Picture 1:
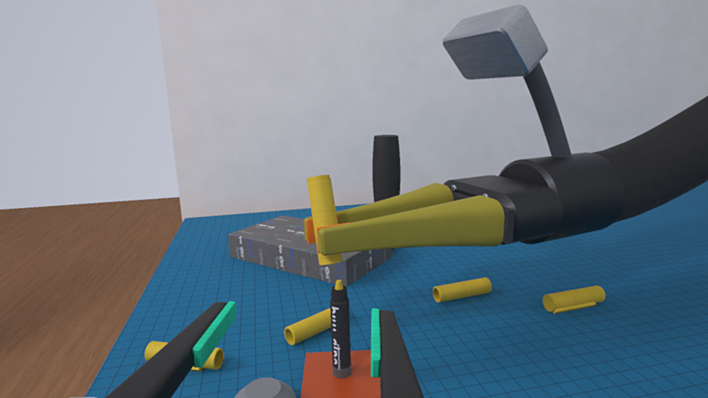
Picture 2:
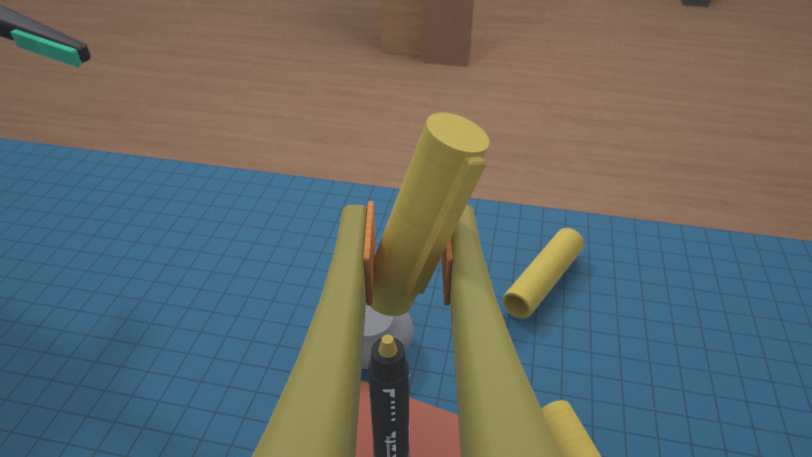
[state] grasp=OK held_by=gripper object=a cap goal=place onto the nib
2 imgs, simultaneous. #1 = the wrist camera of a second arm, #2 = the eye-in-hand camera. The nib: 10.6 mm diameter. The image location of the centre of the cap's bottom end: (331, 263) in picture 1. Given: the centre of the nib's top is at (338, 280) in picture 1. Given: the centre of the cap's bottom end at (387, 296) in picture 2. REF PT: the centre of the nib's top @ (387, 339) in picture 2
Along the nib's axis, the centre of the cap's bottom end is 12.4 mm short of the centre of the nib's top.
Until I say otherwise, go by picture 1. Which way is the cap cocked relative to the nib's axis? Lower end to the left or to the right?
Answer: right
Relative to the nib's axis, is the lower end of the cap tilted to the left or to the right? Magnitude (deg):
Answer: 6° right
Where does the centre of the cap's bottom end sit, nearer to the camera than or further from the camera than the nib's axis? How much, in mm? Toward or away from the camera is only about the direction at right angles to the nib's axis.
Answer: 1.5 mm nearer
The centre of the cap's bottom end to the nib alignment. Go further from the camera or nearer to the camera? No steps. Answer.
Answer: further
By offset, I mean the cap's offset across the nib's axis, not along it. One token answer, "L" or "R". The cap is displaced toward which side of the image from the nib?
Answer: L
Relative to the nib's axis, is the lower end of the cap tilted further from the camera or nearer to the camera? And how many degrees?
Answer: 16° nearer
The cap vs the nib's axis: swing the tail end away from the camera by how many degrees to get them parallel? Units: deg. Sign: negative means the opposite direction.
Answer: -16
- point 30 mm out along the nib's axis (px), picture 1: (337, 234)
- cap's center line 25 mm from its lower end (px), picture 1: (325, 222)
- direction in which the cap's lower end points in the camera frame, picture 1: [0.15, 0.99, -0.05]
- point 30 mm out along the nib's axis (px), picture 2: (384, 260)
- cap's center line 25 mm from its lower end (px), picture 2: (416, 228)
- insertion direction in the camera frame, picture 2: [0.00, 0.75, 0.66]
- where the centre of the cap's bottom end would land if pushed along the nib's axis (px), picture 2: (388, 326)
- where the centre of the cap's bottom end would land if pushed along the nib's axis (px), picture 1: (331, 282)
